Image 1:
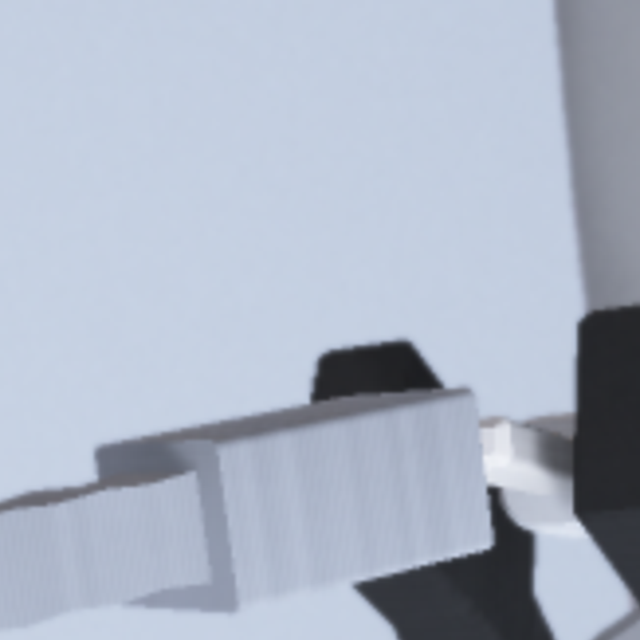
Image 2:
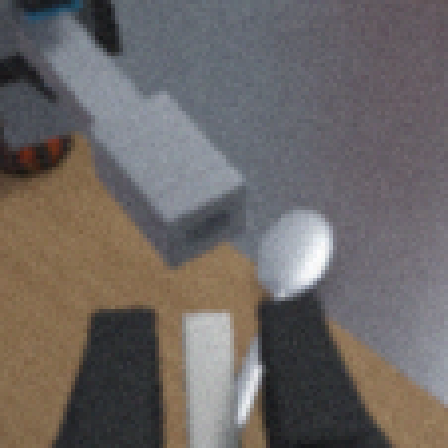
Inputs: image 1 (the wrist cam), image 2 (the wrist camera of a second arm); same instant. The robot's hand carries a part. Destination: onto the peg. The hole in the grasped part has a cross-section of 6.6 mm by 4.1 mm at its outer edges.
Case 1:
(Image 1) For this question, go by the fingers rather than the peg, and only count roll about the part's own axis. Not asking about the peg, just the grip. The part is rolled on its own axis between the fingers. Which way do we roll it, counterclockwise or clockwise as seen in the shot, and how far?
Counterclockwise, 3°

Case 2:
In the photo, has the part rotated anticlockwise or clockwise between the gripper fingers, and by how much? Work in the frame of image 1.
It has rotated 3° clockwise between the fingers.

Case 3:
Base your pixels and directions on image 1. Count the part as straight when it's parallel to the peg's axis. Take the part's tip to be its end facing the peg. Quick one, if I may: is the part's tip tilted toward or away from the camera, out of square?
Toward

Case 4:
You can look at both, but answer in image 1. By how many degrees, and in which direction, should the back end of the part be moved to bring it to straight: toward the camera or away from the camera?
25°, toward the camera

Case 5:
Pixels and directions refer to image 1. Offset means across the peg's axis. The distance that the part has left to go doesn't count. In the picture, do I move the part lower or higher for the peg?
Move it higher in the picture.

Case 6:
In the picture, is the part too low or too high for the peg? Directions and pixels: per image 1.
It's too low in the picture.

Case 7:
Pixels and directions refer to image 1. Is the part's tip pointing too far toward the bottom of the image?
No

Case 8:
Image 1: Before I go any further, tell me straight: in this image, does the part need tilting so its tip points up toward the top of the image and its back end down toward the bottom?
No

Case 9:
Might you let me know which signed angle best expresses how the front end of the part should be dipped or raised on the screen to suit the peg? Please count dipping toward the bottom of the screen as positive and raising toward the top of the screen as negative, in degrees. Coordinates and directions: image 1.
+19°

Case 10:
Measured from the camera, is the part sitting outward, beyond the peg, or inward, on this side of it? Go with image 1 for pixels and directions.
Inward

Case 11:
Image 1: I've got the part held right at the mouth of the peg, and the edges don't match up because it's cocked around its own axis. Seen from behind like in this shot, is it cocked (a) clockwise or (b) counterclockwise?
a

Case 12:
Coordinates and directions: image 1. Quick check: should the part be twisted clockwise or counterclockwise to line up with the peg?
counterclockwise

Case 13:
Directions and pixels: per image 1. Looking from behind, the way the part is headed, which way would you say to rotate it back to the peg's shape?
Counterclockwise.
